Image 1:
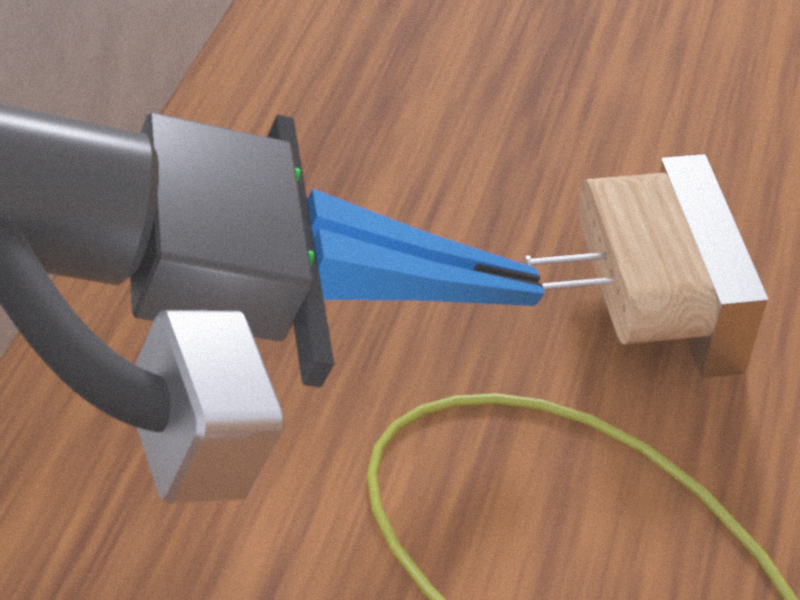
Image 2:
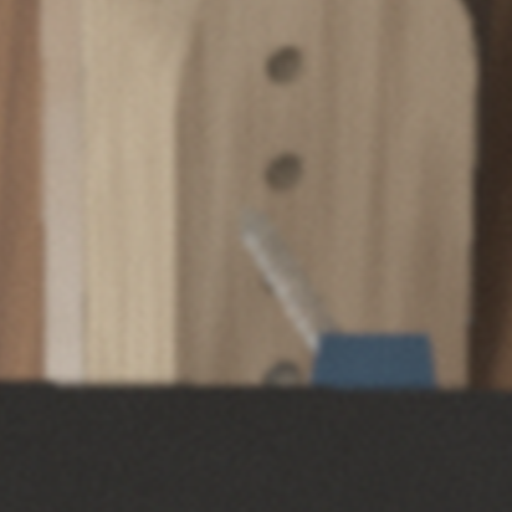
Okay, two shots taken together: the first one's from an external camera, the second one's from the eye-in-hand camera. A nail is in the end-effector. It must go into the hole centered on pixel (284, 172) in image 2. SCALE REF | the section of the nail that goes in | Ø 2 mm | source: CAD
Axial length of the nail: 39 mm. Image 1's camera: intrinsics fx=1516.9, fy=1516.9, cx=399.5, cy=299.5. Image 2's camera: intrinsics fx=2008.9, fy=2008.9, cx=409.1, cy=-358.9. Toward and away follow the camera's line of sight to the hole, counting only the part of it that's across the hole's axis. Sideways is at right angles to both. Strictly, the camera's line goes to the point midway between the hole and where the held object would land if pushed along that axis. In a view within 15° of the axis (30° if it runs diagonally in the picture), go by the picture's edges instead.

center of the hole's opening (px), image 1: [617, 290]
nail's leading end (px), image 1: [614, 280]
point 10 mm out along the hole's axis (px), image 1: [586, 293]
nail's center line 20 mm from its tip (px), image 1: [551, 286]
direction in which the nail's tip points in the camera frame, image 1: [0.99, -0.09, 0.13]
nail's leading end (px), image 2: [242, 206]
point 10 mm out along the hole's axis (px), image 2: [335, 245]
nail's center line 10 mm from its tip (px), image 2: [290, 282]
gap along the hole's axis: 1.2 mm
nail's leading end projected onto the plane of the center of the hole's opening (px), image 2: [237, 198]
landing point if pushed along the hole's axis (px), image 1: [618, 280]
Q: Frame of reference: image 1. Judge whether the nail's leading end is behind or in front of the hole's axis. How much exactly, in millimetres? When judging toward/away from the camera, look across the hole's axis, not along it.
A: in front, 1.5 mm
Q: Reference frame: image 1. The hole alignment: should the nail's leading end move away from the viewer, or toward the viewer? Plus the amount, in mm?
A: away, 1.5 mm
